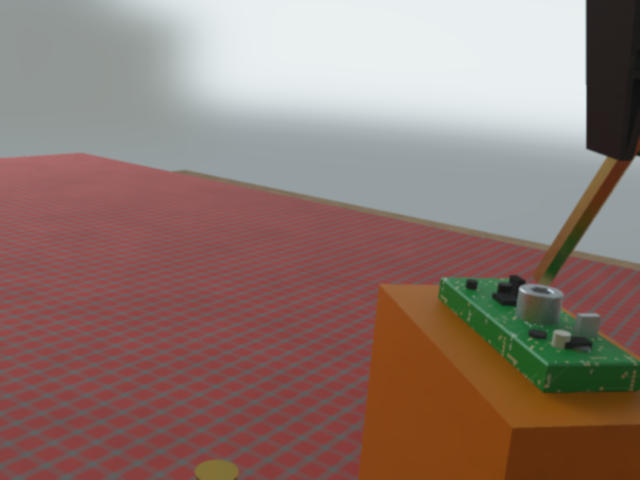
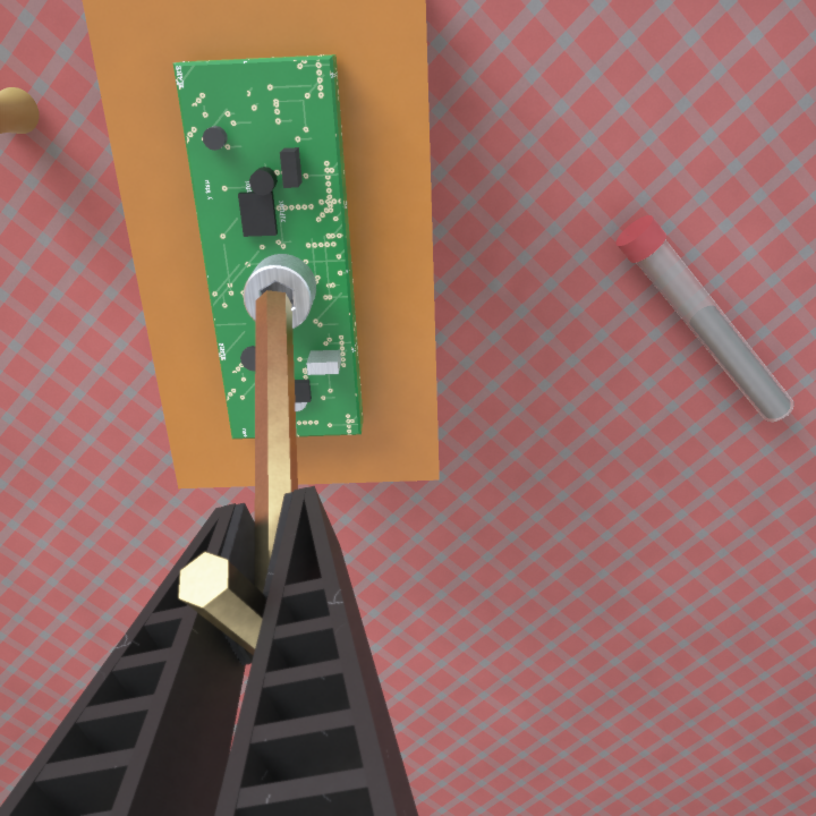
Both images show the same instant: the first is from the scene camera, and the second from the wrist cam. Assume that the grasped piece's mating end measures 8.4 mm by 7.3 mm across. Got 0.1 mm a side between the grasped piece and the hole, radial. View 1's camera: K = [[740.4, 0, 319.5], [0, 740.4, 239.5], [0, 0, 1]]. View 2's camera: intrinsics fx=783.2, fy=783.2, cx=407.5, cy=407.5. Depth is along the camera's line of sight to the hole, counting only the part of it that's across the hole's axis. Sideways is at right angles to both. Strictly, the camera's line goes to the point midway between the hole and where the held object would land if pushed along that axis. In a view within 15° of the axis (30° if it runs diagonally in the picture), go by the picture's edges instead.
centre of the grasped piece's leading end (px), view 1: [541, 279]
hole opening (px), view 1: [541, 290]
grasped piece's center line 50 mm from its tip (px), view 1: [609, 175]
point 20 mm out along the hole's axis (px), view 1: [549, 239]
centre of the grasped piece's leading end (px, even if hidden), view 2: [273, 301]
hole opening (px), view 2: [277, 299]
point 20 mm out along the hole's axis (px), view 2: [262, 328]
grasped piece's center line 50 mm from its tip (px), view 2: [276, 485]
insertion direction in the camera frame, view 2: [0.00, -0.43, 0.90]
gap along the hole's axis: 4.1 mm
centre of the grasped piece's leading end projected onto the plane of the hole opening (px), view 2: [276, 295]
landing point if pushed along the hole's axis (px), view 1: [540, 289]
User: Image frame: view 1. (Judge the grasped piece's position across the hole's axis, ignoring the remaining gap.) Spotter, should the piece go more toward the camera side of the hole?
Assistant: Yes
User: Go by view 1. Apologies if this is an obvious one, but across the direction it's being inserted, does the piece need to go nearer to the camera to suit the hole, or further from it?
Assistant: nearer
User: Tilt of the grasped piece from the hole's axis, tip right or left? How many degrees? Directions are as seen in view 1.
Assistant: left, 19 degrees
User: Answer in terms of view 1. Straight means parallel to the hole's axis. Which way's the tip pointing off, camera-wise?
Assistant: Away from the camera.
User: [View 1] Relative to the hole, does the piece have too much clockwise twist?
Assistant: No.
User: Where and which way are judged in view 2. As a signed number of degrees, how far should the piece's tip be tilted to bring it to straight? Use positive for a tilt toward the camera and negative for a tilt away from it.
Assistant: -21°
